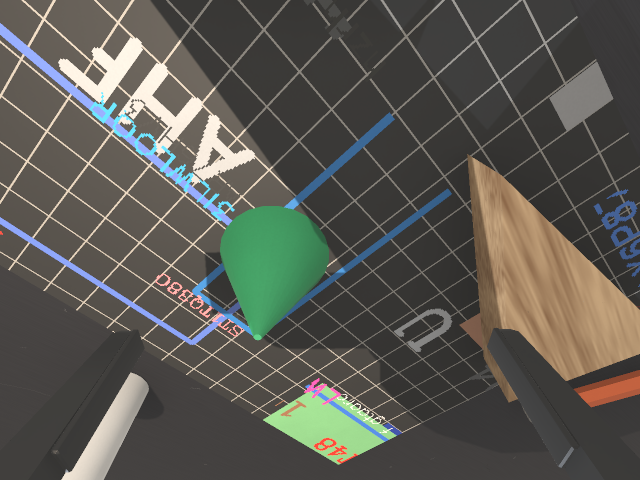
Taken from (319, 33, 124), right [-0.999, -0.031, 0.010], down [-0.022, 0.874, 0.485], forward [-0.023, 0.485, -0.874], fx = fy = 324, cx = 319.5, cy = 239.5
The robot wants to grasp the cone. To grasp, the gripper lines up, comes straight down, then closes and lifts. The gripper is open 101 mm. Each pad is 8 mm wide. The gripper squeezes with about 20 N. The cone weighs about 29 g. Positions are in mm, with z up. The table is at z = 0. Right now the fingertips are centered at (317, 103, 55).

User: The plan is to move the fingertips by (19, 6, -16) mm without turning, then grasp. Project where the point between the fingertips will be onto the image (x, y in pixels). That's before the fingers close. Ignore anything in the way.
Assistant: (262, 314)

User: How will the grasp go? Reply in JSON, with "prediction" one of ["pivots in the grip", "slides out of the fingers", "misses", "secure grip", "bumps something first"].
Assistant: {"prediction": "secure grip"}
